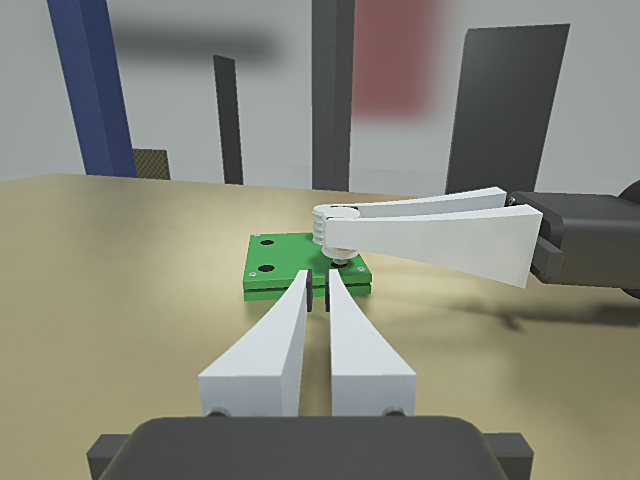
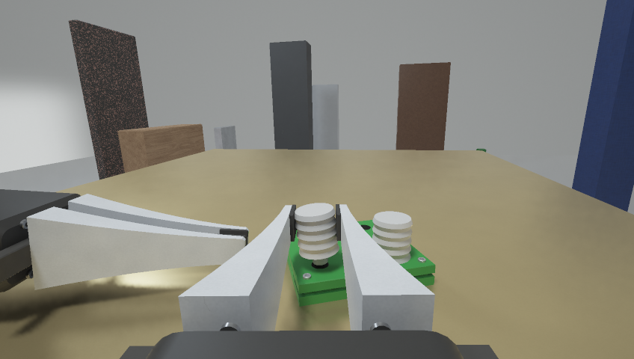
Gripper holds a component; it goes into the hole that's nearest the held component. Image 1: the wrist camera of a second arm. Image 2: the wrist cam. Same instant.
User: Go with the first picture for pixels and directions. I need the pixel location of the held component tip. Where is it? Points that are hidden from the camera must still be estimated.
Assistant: (340, 261)
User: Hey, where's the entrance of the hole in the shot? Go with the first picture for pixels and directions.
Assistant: (338, 264)
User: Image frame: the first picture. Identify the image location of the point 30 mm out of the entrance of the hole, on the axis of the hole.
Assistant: (340, 218)
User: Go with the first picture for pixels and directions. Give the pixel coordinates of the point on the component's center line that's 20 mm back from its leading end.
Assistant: (341, 231)
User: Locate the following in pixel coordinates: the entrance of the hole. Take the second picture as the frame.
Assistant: (320, 264)
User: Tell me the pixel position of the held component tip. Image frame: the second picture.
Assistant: (320, 261)
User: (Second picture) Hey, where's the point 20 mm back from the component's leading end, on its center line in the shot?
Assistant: (316, 229)
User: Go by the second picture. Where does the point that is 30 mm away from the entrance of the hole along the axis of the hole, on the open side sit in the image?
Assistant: (319, 215)
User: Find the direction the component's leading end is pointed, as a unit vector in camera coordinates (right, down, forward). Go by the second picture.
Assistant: [0.12, 0.96, 0.24]
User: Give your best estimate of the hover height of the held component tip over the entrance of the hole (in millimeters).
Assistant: 2.3
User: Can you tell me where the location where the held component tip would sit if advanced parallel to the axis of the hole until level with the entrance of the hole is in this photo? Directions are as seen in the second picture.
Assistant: (320, 265)
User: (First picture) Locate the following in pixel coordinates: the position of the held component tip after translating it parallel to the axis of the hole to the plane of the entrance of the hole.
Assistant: (340, 264)
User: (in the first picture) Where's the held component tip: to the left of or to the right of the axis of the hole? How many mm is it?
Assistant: 0.8 mm right
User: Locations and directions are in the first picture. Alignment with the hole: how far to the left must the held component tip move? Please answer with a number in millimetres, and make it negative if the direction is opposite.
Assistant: 0.8
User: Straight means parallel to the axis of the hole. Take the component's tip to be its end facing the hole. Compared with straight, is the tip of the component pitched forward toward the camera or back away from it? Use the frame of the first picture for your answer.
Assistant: The tip is pitched back away from the camera.
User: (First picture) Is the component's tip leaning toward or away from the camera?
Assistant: It's leaning away from the camera.
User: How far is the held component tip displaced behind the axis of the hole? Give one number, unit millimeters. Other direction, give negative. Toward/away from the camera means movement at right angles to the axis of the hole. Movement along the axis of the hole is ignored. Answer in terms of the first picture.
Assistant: 0.3
